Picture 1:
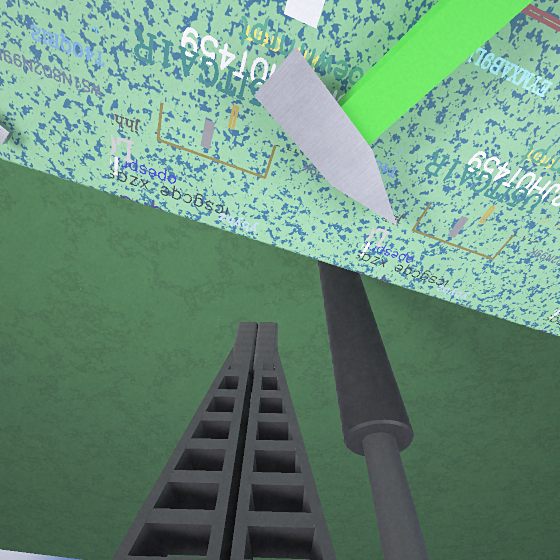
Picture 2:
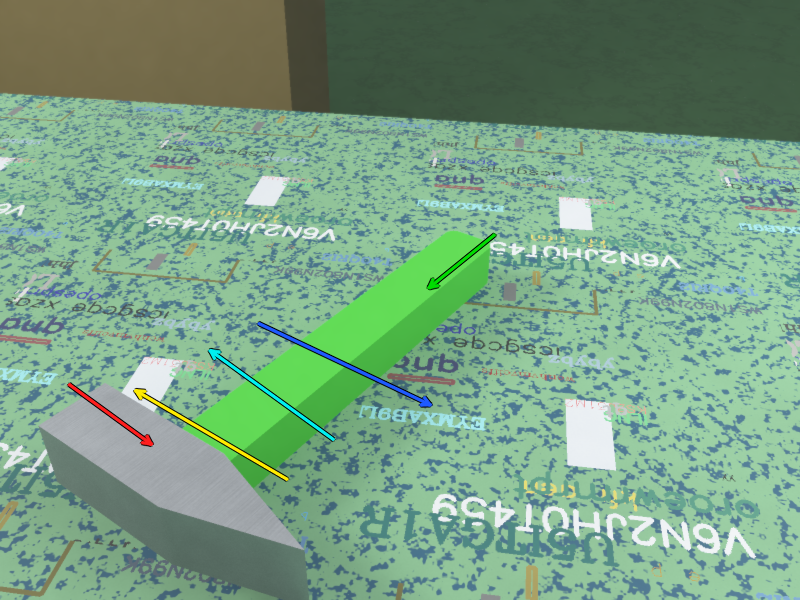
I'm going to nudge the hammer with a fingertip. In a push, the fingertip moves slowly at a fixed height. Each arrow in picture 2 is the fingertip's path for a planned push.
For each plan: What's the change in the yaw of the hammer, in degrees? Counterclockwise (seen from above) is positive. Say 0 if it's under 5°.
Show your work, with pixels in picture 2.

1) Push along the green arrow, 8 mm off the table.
Center of mass: [186, 467]
Path: [494, 235] to [429, 287]
Looking along the push, its line passes 1 mm left of the center of mass.
That leaves almost no lever to turn it.
Answer: 0
